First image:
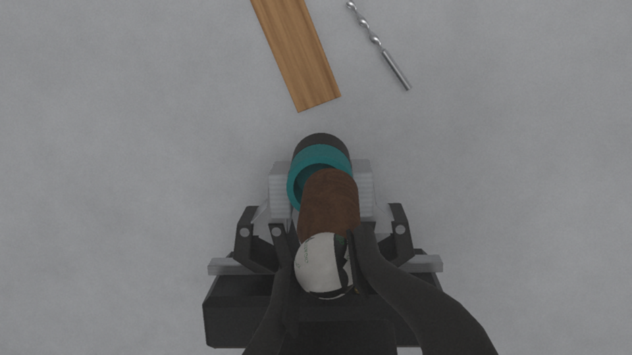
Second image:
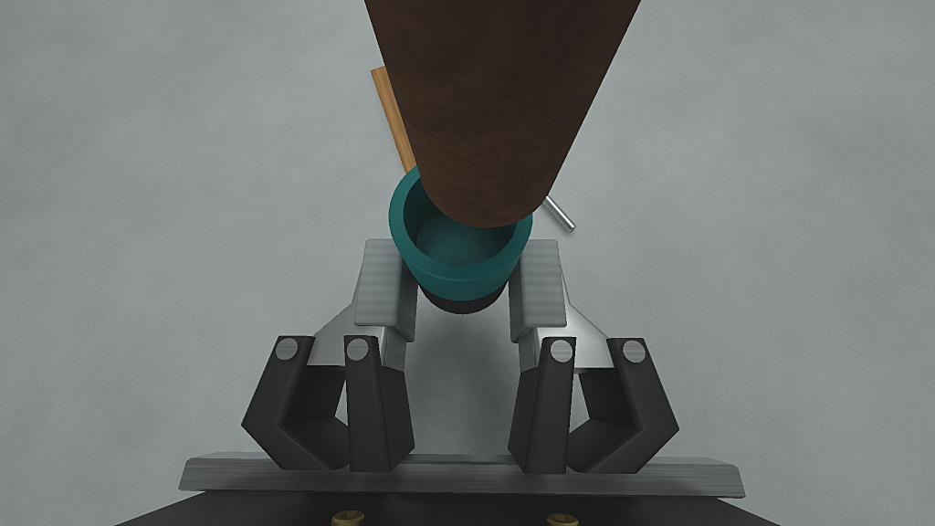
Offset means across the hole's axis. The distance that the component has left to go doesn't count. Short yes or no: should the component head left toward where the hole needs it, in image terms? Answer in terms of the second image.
Yes
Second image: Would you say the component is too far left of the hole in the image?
No
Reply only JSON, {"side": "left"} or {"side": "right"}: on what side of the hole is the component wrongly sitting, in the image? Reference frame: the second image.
{"side": "right"}
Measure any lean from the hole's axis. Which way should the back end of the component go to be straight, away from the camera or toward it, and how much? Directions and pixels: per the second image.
Away from the camera, 3 degrees.
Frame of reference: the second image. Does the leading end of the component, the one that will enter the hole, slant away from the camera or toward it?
away
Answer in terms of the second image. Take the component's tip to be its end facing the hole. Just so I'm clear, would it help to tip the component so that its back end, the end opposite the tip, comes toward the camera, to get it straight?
No
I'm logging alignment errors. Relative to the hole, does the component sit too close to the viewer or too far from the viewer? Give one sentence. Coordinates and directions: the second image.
It sits too far from the viewer.
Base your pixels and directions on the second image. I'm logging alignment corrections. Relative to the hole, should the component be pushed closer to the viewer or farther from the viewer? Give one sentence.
It should be pushed closer to the viewer.
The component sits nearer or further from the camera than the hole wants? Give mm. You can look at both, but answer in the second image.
Further, 2.5 mm.
